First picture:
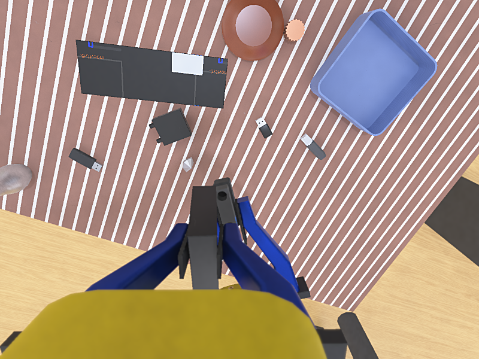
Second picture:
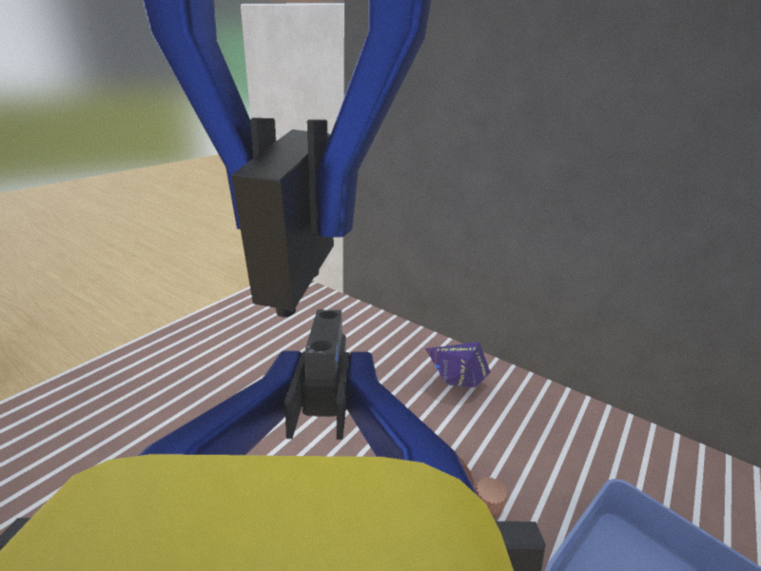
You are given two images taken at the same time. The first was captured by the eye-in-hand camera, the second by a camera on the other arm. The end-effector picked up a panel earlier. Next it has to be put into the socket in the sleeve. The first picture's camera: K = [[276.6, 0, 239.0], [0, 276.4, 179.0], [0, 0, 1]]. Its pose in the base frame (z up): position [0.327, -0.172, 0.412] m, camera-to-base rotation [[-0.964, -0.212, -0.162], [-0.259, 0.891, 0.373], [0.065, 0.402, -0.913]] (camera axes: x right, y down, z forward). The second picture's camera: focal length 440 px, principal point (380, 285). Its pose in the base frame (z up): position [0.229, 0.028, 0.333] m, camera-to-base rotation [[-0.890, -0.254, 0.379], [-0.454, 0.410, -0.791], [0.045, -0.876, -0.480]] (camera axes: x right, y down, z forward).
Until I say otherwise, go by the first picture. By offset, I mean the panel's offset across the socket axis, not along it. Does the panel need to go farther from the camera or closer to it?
Farther from the camera, by 6 mm.
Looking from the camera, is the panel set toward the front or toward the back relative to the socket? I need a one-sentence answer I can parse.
It is set toward the front.
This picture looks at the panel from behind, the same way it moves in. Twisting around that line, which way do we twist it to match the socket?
Counterclockwise.
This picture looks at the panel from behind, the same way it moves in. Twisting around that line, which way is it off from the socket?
Clockwise.
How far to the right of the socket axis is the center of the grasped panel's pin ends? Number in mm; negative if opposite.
-14
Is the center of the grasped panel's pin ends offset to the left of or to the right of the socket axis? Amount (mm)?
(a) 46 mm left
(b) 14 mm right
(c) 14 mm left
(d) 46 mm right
c
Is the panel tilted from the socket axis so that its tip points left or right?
Left
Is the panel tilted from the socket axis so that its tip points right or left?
Left
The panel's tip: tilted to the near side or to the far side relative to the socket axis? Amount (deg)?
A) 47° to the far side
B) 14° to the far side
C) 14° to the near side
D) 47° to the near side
C
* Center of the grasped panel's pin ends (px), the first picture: (206, 205)
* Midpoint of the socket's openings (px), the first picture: (226, 211)
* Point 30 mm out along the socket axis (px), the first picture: (224, 231)
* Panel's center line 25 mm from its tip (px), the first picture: (205, 230)
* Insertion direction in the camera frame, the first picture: [-0.02, -0.28, 0.96]
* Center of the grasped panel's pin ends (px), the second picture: (299, 292)
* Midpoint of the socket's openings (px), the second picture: (325, 329)
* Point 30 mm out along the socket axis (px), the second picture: (323, 245)
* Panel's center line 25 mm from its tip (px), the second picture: (293, 231)
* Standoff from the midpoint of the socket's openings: 9 mm
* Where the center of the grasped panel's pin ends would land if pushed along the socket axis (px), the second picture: (300, 315)
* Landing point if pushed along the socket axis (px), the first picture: (207, 200)
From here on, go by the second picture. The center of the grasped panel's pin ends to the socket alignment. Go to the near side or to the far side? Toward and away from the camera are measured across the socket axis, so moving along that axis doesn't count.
Near side
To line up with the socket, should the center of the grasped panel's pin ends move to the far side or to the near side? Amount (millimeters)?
Near side, 13 mm
